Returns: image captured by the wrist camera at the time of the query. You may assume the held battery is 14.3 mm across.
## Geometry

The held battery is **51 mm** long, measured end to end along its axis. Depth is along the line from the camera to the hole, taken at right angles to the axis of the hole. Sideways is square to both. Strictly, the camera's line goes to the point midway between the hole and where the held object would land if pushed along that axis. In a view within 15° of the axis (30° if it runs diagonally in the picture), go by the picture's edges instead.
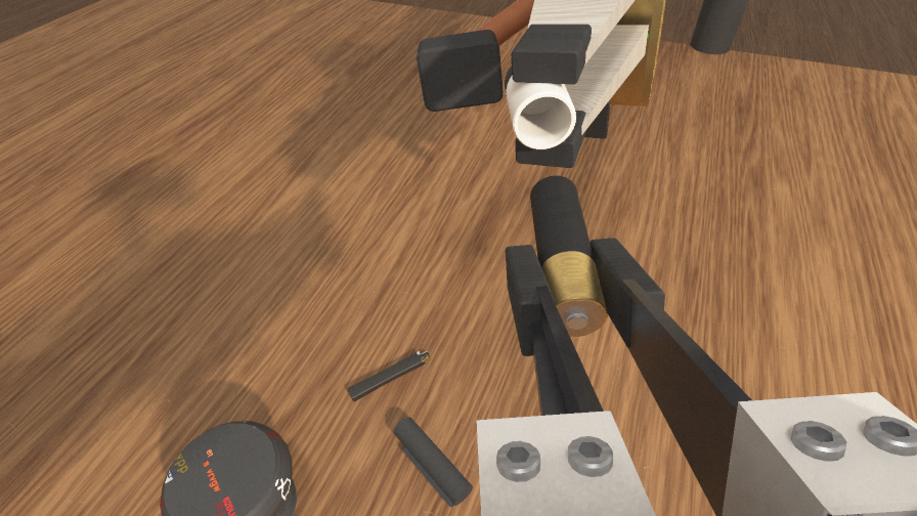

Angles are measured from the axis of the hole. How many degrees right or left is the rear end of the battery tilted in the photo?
2.9° left.
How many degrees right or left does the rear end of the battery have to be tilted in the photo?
2.9° right.
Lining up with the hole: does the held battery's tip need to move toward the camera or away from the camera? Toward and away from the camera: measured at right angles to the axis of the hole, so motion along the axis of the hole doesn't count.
Toward
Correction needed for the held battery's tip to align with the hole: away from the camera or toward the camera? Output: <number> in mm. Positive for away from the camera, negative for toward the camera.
-20.8
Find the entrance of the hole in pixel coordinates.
(544, 122)
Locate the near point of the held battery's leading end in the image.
(547, 176)
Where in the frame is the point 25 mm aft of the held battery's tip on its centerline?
(563, 248)
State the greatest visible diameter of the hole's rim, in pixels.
56
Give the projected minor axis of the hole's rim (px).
47
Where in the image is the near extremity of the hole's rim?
(537, 98)
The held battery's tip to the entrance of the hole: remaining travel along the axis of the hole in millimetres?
6.7 mm
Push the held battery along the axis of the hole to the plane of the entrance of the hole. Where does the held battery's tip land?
(549, 182)
